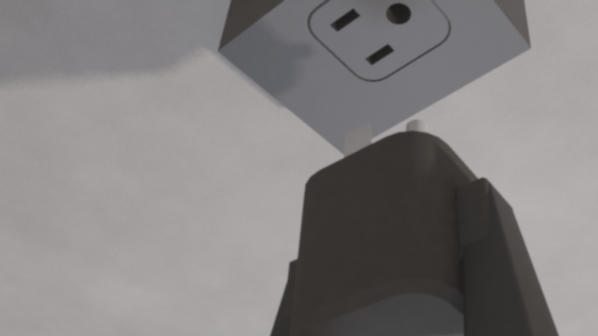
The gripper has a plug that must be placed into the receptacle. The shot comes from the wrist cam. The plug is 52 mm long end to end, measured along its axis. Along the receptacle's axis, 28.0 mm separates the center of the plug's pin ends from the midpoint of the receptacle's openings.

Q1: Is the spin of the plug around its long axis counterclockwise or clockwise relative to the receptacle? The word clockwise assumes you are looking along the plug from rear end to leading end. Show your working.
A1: Across its leading end, its midline runs from (364, 151) to (425, 121)
Matched to the receptacle, that would run from (366, 153) to (423, 119)
So it's rolled about 4° clockwise
=> clockwise
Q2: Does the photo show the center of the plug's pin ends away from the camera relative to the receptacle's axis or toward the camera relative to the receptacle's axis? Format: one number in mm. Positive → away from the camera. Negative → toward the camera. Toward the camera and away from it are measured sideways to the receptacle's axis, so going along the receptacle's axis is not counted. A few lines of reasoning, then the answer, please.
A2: Leading end at (394, 136), receptacle at (379, 27)
Gap along the axis ≈ 28.0 mm
Pushed straight in, it lands at (396, 55)
Its miss has a component of 27.5 px away from the camera
Scale that way ≈ 3.41 px/mm
Offset = 27.5 / 3.41 = 8.1 mm
=> 8.1
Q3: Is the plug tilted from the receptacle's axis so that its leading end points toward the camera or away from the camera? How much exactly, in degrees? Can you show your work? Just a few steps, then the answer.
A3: If it were straight, the plug would be seen about 45° from end-on
It's seen about 44° from end-on
Its rear end leans 45 - 44 = 1° toward the camera, so its leading end points away from the camera
=> 1° away
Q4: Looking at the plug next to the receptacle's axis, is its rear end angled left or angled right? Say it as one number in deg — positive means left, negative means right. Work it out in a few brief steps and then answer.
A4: Leading end at (394, 136)
30 mm back along its center line: (394, 244)
If it were straight, that would be at (391, 245)
The difference has a component of 2.9 px right
At about 5.08 px/mm, that's 2.9 / 5.08 = 0.6 mm
Its rear end leans asin(0.6 / 30) = 1° that way, so its leading end points left
=> -1
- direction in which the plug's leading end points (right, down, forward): [0.00, -0.79, 0.61]
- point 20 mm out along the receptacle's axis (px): (376, 83)
